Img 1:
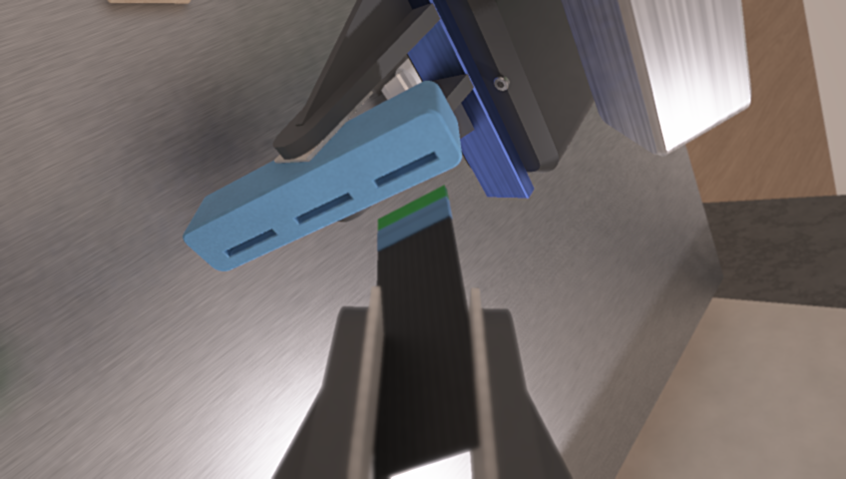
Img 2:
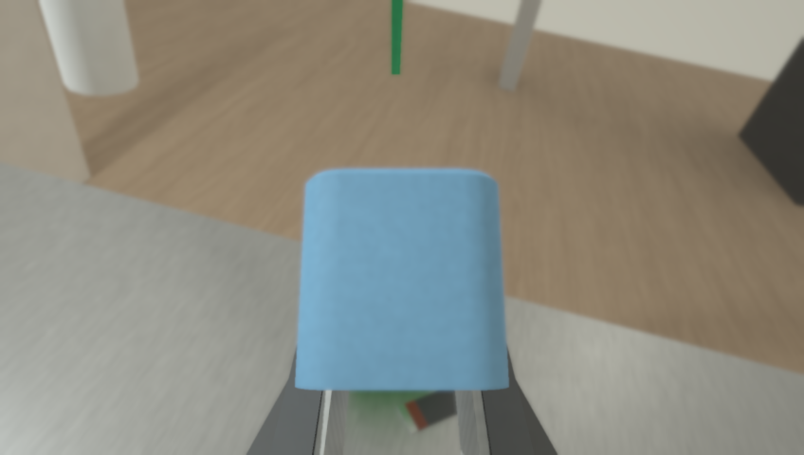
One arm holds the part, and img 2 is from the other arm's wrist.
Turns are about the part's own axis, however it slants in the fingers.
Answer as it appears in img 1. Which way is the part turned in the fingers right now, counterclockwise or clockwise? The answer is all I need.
Counterclockwise
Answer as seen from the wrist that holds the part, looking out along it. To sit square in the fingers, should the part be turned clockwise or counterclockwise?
Clockwise
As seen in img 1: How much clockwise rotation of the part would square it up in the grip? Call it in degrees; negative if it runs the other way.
30
